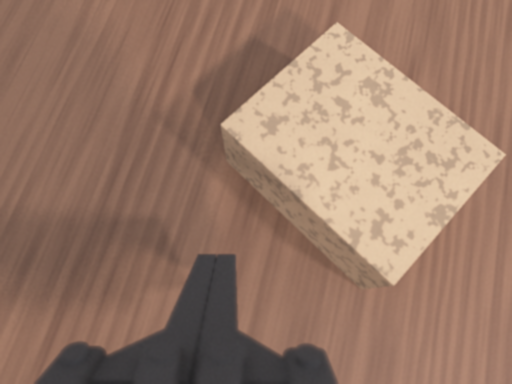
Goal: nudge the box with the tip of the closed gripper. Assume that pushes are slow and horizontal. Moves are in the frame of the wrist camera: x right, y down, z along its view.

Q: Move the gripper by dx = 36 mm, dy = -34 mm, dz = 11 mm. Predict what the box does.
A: It slides along with almost no turn.

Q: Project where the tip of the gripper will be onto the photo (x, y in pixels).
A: (330, 175)
